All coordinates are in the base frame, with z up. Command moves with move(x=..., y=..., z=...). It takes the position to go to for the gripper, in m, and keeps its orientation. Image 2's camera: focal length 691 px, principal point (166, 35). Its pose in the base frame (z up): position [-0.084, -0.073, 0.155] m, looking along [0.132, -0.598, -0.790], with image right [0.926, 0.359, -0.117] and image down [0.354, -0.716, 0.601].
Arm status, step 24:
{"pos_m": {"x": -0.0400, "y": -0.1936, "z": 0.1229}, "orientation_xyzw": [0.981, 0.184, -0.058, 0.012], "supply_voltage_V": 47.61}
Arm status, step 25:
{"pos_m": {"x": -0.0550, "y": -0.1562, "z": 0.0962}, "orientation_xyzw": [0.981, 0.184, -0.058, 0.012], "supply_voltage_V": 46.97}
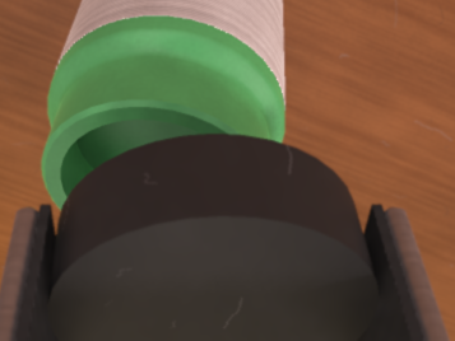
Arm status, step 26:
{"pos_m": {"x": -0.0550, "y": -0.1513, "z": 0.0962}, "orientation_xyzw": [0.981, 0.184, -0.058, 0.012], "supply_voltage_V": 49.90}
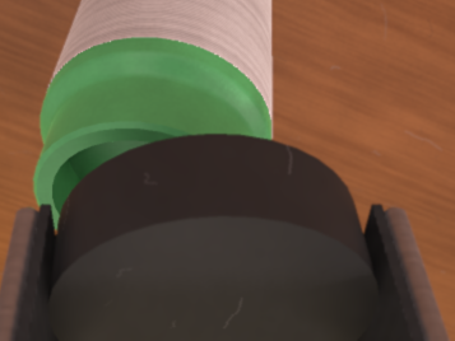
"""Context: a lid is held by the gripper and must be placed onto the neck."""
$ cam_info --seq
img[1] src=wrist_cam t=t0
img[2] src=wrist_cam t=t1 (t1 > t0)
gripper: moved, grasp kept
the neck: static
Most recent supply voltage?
49.90 V
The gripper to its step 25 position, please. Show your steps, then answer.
Now at {"x": -0.0550, "y": -0.1513, "z": 0.0962}
Move by {"x": 0.0000, "y": -0.0049, "z": 0.0000}
x: -0.0550 + 0.0000 = -0.0550
y: -0.1513 - 0.0049 = -0.1562
z: 0.0962 + 0.0000 = 0.0962
Final answer: move(x=-0.0550, y=-0.1562, z=0.0962)
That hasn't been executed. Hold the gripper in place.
move(x=-0.0550, y=-0.1513, z=0.0962)
